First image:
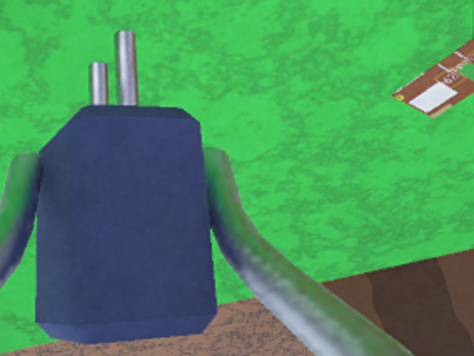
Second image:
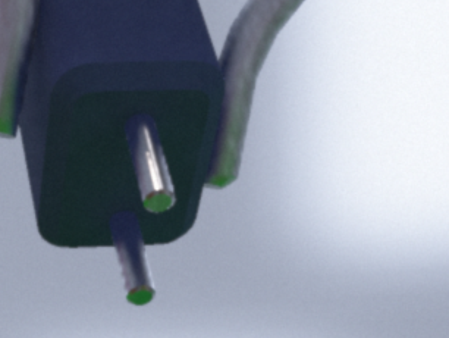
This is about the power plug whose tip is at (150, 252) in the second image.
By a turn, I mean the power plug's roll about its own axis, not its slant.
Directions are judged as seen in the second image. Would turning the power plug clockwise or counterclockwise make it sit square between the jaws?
clockwise
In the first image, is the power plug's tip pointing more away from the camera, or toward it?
away
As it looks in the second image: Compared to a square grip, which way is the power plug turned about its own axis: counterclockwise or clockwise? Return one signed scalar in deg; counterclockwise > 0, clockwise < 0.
18.0
